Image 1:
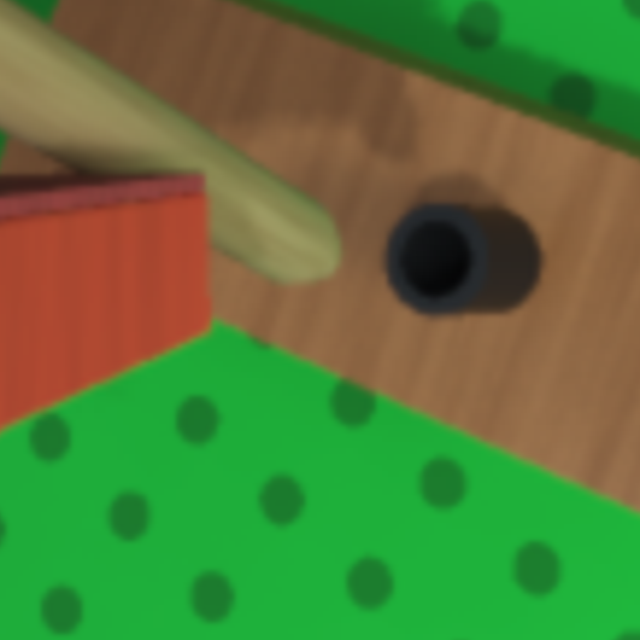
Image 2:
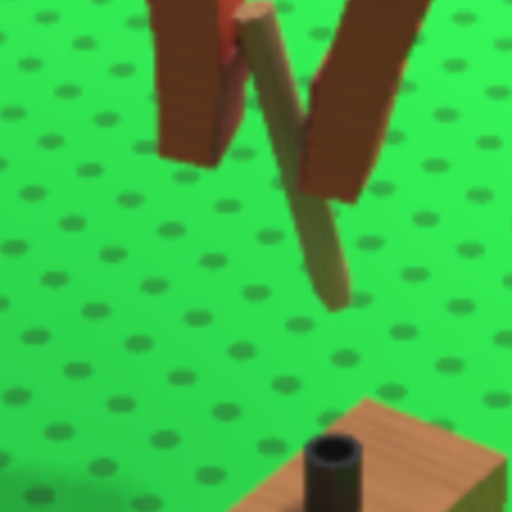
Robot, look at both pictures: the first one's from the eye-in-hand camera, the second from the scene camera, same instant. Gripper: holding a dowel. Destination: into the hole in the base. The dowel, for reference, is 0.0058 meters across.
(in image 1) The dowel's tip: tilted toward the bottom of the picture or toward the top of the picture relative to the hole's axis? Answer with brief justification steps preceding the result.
Tip at [317, 255]
30 mm back along its center line: [64, 101]
If it were straight, that would be at [36, 246]
The difference has a component of 146.4 px toward the top of the picture
At about 18.98 px/mm, that's 146.4 / 18.98 = 7.7 mm
Its tail end leans asin(7.7 / 30) = 15° that way, so its tip points toward the bottom of the picture
Answer: Down

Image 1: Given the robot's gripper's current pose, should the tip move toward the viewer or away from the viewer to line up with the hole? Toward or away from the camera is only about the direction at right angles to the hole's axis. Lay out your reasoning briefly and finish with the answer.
Image 1: tip at [317, 255], hole at [436, 259]
Image 2: tip at [338, 305], hole at [333, 449]
Let g be the gap along the axis, d the offset away from image 1's camera, and s the offset downward in image 1
s ≈ 0.0 mm
In image 1 it looks 7.8 mm out along the axis: 0.43 g + 0.9 d = 7.8
In image 2 it looks 21.0 mm out along the axis: 0.8 g - 0.57 d - 0.17 s = 21.0
Solving: g = 24.2 mm, d = -2.9 mm
Answer: Away
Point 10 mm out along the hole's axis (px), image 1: [377, 257]
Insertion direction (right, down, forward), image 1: [0.32, 0.11, 0.94]
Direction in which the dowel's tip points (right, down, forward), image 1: [0.29, 0.36, 0.88]
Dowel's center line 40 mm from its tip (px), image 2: [268, 62]
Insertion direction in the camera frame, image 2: [0.02, 0.78, 0.62]
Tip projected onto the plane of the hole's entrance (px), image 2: [338, 439]
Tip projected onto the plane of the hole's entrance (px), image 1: [468, 259]

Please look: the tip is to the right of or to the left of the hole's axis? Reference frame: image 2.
Right

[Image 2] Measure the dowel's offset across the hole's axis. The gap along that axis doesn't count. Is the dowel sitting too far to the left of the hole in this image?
No

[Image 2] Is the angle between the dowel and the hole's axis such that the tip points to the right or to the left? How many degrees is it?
Right, 14°

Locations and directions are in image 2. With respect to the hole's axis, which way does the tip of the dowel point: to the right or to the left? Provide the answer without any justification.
Right
